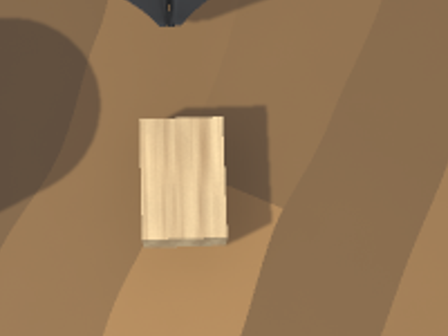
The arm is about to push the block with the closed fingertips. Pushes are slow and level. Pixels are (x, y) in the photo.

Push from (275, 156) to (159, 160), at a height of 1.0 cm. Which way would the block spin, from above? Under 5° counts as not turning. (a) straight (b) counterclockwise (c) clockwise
b
